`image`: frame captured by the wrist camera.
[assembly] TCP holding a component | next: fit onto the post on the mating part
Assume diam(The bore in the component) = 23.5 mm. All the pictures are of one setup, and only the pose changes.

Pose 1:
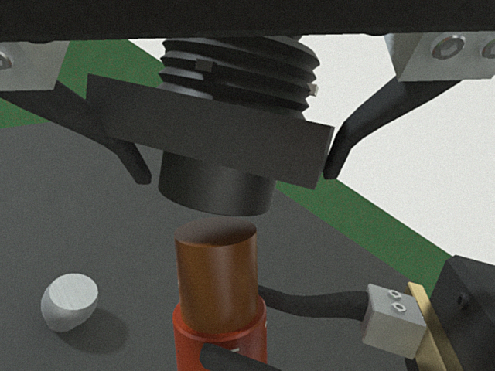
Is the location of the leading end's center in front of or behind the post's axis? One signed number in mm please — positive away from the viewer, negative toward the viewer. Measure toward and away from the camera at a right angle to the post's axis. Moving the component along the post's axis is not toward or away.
6.6
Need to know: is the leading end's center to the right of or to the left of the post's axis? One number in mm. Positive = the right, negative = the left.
0.5
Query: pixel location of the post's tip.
[215, 230]

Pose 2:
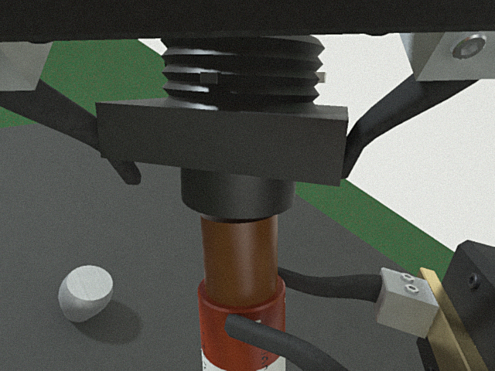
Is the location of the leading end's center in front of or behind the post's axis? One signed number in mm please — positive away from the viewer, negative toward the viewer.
0.1
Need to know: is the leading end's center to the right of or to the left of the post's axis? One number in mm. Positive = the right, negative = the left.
0.0
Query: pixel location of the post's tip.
[238, 210]

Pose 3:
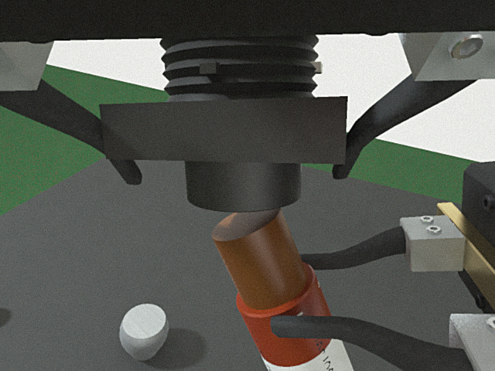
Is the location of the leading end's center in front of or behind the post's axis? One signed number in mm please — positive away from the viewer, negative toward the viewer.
-2.4
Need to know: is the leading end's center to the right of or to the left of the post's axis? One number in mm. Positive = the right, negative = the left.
2.8
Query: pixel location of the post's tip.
[245, 220]

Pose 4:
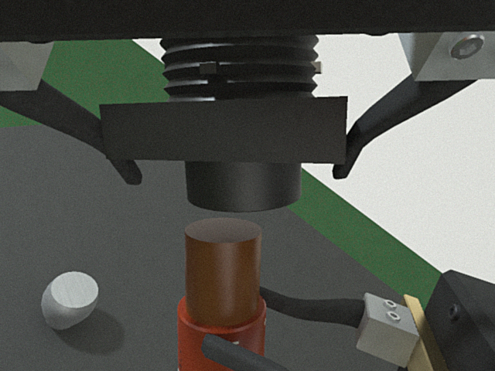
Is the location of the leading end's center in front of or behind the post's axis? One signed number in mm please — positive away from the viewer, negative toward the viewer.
0.1
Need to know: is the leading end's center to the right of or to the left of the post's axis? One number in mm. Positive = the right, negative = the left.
6.0
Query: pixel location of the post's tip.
[223, 228]

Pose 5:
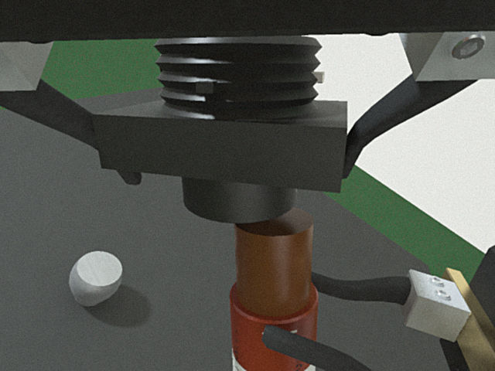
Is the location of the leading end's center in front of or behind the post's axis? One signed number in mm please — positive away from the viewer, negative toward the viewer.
3.8
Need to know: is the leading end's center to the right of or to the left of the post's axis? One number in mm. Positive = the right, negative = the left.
-9.7
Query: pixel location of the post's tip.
[273, 218]

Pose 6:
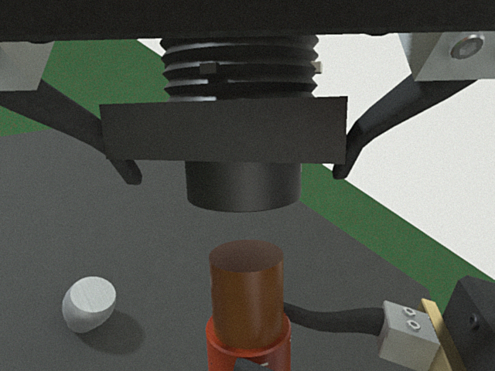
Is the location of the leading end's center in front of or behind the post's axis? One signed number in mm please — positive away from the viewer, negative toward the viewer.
0.0
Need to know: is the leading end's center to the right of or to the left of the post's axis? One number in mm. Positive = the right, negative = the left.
0.0
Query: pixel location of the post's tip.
[246, 254]

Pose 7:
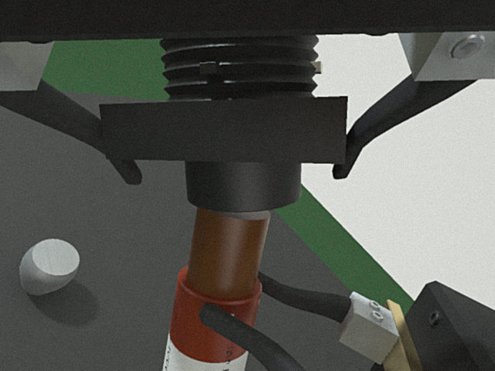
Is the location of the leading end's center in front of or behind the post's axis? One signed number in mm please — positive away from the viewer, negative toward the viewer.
-5.3
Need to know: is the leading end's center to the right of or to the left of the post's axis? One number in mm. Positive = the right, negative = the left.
2.2
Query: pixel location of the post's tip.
[234, 207]

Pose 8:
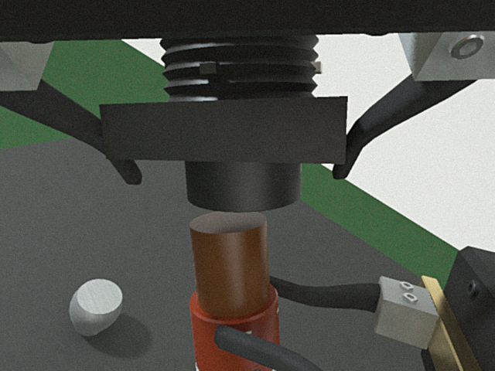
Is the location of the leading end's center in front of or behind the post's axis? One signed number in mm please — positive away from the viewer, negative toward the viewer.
-0.4
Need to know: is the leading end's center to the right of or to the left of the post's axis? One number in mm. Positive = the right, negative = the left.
5.4
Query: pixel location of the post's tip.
[228, 220]
